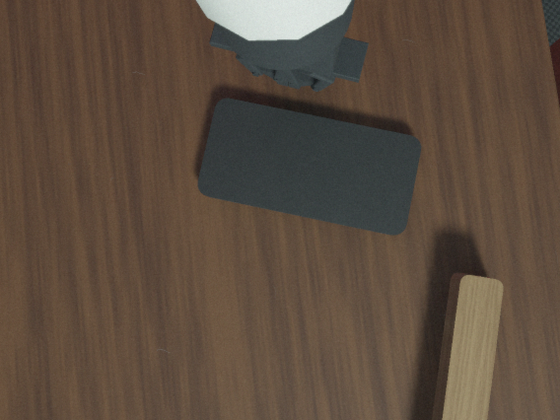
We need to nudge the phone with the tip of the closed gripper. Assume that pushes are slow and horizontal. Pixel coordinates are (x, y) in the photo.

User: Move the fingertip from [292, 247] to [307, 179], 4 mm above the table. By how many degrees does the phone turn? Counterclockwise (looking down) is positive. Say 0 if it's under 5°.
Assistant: 0

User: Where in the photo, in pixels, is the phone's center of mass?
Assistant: [309, 166]
